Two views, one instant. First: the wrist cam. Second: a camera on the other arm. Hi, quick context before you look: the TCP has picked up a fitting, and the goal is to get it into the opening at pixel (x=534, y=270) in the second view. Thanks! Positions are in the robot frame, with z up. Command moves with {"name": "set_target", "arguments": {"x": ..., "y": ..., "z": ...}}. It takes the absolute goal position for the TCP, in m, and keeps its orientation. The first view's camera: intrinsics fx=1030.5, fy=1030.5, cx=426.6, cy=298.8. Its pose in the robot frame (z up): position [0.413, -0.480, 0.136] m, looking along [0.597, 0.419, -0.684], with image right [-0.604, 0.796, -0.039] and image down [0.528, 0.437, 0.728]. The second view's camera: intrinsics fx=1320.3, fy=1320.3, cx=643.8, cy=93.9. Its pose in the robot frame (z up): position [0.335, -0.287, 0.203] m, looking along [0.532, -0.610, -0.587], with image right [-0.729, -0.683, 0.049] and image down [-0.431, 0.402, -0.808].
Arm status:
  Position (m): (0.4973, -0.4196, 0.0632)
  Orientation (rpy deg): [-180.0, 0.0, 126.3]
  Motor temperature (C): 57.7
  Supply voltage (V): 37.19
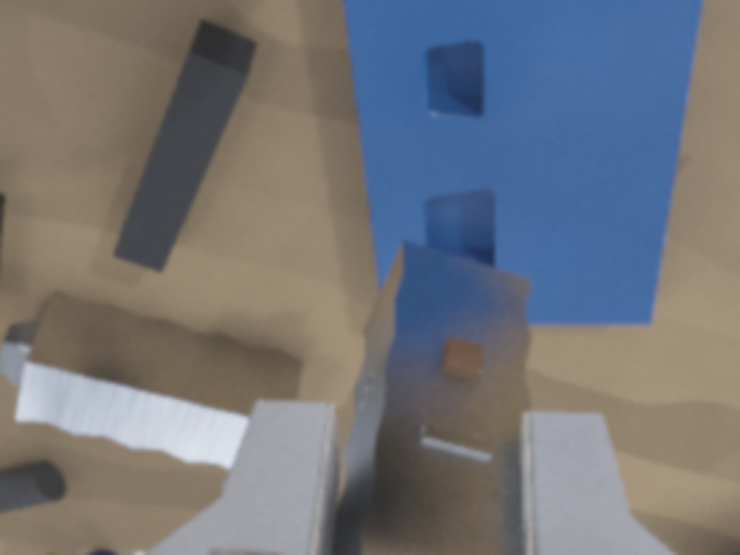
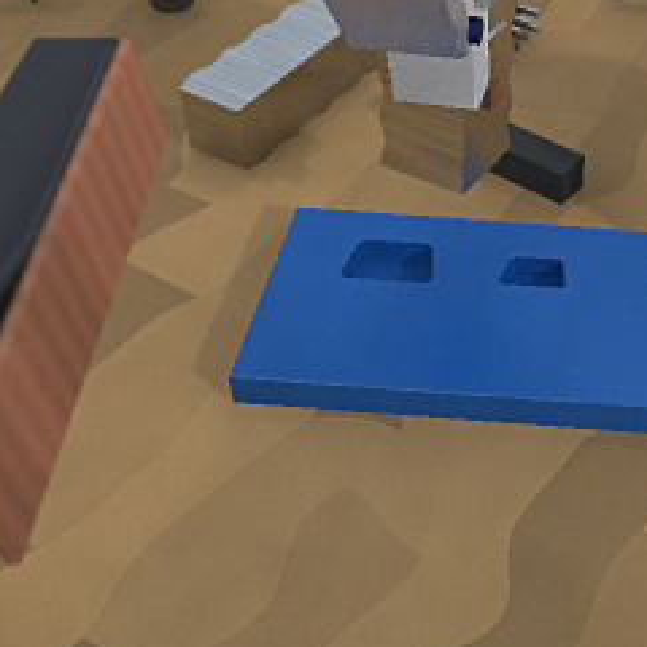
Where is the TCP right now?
(0.4973, -0.4196, 0.0632)
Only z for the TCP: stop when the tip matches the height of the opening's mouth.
{"name": "set_target", "arguments": {"x": 0.4973, "y": -0.4196, "z": 0.0402}}
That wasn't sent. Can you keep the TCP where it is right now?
{"name": "set_target", "arguments": {"x": 0.4973, "y": -0.4196, "z": 0.0632}}
